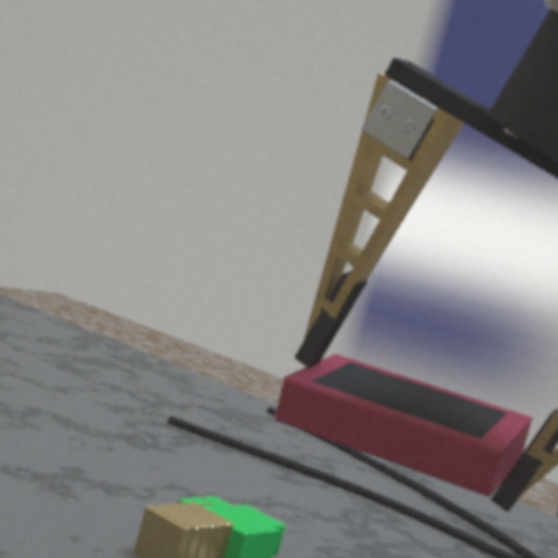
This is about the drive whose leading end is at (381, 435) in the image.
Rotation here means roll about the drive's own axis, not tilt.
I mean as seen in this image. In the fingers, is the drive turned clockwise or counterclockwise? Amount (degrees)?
18 deg counterclockwise
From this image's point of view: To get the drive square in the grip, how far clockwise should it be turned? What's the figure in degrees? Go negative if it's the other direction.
+18
